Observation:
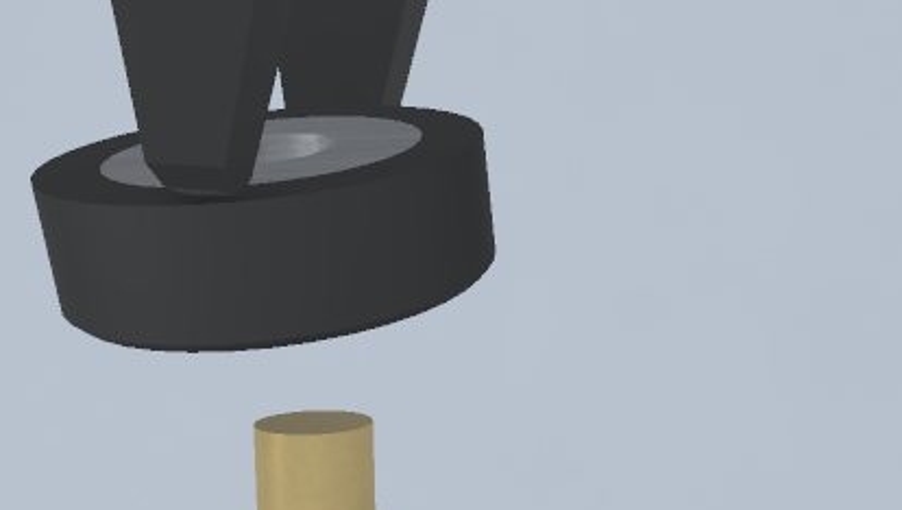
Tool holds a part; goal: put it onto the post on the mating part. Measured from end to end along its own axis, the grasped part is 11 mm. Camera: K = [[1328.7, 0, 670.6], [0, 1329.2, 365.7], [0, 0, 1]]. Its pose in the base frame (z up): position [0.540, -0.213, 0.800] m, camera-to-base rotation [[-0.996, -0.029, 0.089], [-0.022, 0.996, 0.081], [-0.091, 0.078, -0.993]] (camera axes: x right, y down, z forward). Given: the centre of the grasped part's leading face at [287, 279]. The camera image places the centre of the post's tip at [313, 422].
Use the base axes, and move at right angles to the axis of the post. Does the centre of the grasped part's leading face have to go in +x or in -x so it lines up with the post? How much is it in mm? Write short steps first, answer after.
Move right ≈ 1.7 mm, along [-0.93, -0.03, -0.36]
Move away from the camera ≈ 4.5 mm, along [0.36, -0.08, -0.93]
x: 1.7 × -0.93 + 4.5 × 0.36 = 0.0 mm
Final answer: 0.0 mm
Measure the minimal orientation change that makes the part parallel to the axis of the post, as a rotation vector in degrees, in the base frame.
[13, 0, -3]
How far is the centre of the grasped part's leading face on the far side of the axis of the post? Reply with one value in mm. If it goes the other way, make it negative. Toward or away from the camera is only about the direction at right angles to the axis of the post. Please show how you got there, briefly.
Leading end at [287, 279], post at [313, 422]
Gap along the axis ≈ 12.6 mm
Pushed straight on, it lands at [292, 434]
Its miss has a component of 11.6 px towards the camera
Scale that way ≈ 2.55 px/mm
Offset = 11.6 / 2.55 = 4.5 mm
Final answer: -4.5
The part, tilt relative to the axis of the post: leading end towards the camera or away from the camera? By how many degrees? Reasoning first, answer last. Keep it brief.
If it were straight, the part would be seen about 84° from end-on
It's seen about 73° from end-on
Its rear end leans 84 - 73 = 11° towards the camera, so its leading end points away from the camera
Final answer: Away, 11°
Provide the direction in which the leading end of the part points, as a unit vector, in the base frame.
[-0.04, 0.95, -0.30]
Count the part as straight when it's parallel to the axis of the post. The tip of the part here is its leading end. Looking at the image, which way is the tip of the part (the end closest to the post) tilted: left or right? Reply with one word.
right
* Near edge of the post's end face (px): [314, 434]
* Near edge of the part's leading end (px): [293, 349]
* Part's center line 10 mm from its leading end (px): [266, 155]
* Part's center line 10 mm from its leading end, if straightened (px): [282, 151]
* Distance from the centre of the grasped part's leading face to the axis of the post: 4.8 mm
